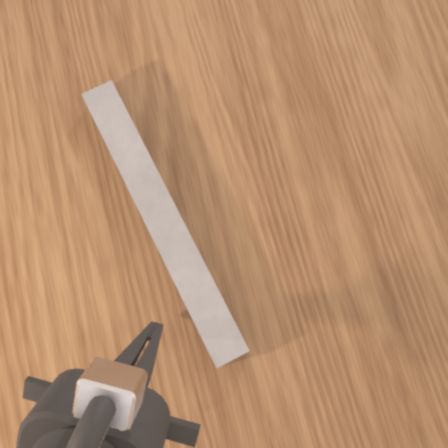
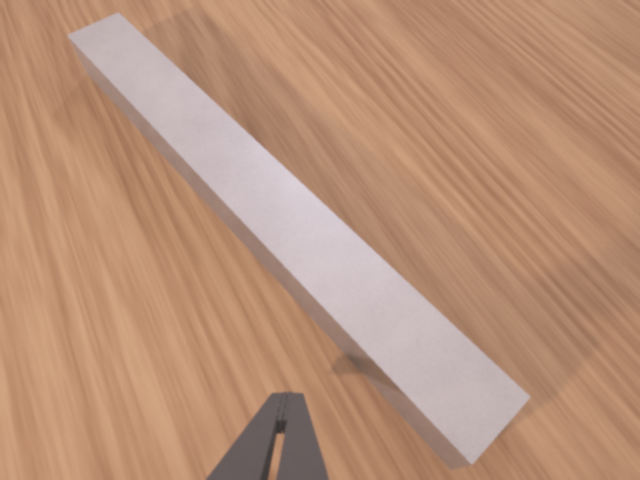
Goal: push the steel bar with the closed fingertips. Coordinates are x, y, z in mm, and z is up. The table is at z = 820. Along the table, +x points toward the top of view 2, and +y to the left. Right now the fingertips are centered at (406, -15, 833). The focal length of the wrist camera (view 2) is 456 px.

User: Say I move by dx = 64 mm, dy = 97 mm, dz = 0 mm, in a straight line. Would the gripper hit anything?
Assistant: No

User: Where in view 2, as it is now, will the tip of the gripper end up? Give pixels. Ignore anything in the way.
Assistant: (57, 237)

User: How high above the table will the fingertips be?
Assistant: 13 mm

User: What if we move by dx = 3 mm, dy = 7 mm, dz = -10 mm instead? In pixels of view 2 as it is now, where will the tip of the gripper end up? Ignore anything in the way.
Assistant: (269, 393)

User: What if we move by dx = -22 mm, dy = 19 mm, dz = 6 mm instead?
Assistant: (222, 466)

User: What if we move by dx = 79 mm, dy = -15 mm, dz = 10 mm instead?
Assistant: (328, 195)
